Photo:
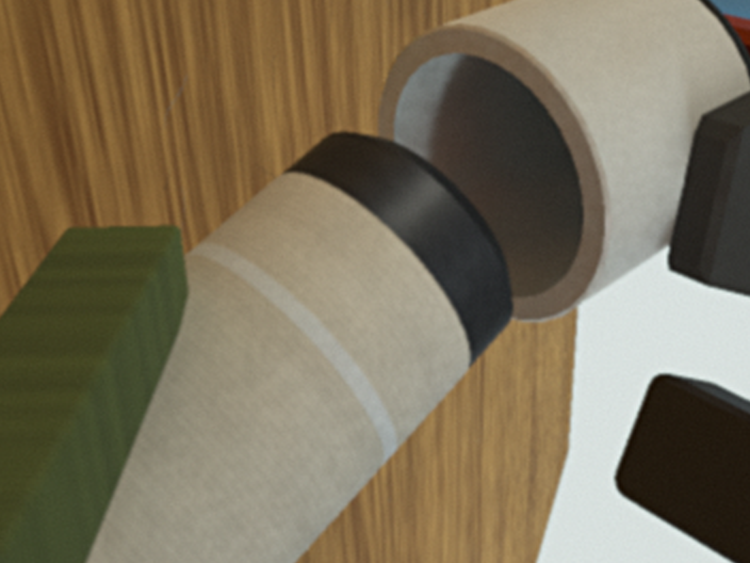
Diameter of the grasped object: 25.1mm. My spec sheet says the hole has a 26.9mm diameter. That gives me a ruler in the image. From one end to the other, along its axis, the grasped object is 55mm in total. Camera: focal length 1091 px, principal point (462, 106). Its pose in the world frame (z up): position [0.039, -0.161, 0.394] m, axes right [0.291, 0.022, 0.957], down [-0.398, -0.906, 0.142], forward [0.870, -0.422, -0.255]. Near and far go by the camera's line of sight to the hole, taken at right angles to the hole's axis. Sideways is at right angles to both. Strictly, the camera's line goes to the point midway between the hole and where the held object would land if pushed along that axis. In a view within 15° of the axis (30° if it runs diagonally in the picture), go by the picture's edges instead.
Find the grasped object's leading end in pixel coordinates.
(424, 222)
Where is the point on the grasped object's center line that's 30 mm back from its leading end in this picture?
(187, 453)
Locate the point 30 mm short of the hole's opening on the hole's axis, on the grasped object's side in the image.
(245, 294)
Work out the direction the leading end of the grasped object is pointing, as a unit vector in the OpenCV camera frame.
[0.64, -0.59, 0.49]
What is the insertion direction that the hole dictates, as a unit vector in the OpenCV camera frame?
[0.69, -0.29, 0.66]
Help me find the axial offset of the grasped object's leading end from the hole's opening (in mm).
11 mm
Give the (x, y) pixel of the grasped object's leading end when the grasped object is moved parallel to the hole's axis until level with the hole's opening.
(498, 185)
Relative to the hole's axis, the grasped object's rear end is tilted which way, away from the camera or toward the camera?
away
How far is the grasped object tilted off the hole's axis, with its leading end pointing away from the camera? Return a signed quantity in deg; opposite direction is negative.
-12
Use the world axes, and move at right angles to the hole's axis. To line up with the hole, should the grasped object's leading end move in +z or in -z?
-z
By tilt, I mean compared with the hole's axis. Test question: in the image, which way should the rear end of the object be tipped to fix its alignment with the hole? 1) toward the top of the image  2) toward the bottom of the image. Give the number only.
1
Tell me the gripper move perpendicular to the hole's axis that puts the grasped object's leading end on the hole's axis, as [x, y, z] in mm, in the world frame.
[1.0, -0.1, -2.1]
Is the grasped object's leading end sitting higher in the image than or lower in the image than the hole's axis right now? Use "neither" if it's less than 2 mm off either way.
neither
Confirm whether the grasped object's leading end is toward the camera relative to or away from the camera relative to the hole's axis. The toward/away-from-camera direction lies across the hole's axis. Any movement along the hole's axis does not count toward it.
toward
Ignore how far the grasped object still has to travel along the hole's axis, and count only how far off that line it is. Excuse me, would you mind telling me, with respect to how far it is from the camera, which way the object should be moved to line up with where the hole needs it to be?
Farther from the camera
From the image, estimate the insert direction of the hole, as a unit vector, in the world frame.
[0.89, 0.00, 0.45]
